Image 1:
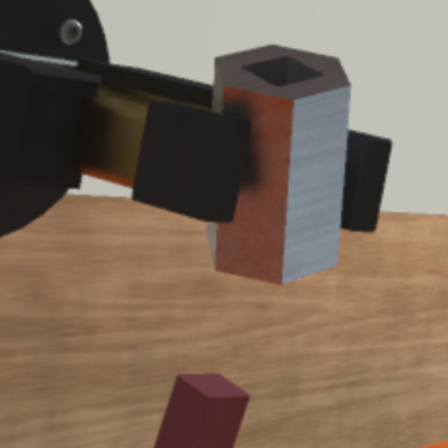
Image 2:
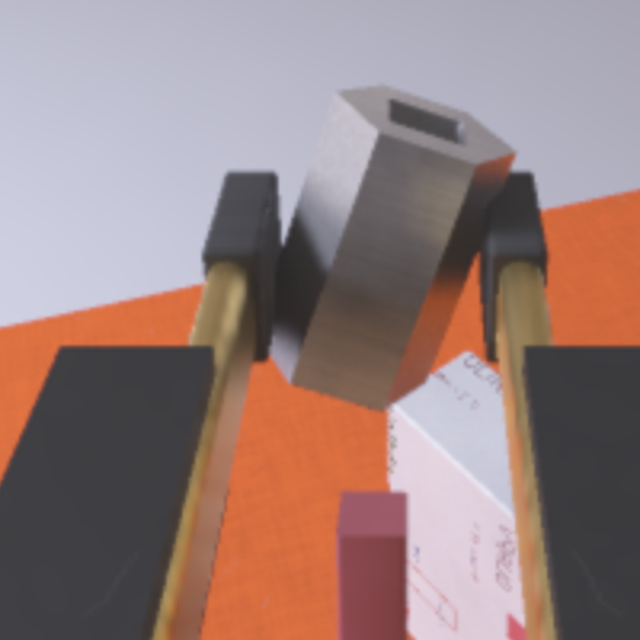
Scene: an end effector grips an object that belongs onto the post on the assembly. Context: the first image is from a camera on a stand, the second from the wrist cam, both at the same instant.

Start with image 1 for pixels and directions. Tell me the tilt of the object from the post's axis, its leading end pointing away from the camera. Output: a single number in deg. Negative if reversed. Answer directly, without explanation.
14
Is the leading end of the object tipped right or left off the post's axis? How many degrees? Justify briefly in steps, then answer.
Leading end at (271, 252)
30 mm back along its center line: (281, 93)
If it were straight, that would be at (325, 89)
The difference has a component of 40.2 px left
At about 6.08 px/mm, that's 40.2 / 6.08 = 6.6 mm
Its back end leans asin(6.6 / 30) = 13° that way, so its leading end points right
Final answer: right, 13°
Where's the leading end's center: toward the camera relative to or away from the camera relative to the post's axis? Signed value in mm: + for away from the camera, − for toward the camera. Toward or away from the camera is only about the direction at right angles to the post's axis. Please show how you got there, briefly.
Image 1: leading end at (271, 252), post at (214, 385)
Image 2: leading end at (340, 358), post at (373, 513)
Let g be the gap along the axis, d the offset away from image 1's camera, and s the offset to the right in image 1
s ≈ 2.2 mm
In image 1 it looks 24.2 mm out along the axis: 0.94 g + 0.33 d = 24.2
In image 2 it looks -4.1 mm across the axis (right is positive): -0.74 d - 0.68 s = -4.1
Solving: g = 24.5 mm, d = 3.5 mm
Final answer: 3.5
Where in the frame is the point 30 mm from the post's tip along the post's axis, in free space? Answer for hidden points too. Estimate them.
(267, 223)
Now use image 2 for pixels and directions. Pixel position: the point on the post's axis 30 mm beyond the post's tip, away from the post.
(371, 315)
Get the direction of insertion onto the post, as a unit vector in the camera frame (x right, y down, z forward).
[0.00, 0.96, 0.28]
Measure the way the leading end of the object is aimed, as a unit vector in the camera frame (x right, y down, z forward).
[-0.33, 0.91, 0.25]
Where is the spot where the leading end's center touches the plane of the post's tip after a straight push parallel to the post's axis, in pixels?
(343, 517)
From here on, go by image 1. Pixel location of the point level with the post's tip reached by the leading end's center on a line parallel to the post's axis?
(228, 382)
